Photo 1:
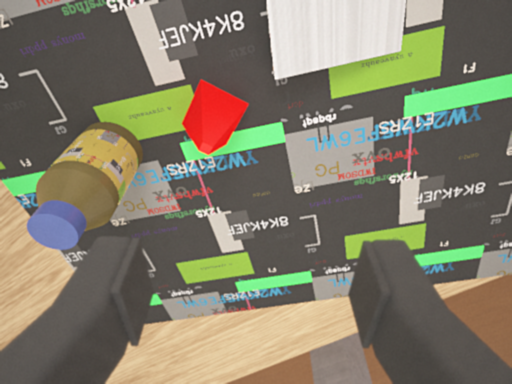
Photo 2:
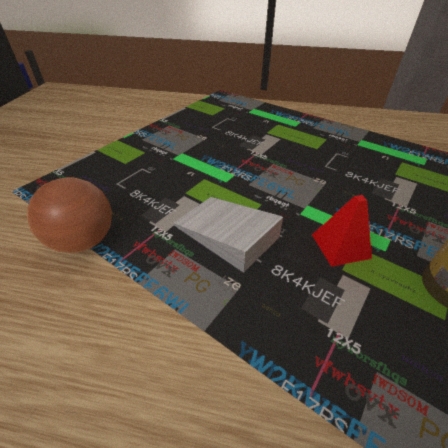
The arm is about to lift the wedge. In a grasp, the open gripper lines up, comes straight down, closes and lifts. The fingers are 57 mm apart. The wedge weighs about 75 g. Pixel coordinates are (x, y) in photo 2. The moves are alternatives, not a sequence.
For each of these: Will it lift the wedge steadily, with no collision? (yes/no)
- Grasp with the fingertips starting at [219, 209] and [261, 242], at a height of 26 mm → no
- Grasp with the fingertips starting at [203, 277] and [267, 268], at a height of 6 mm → no
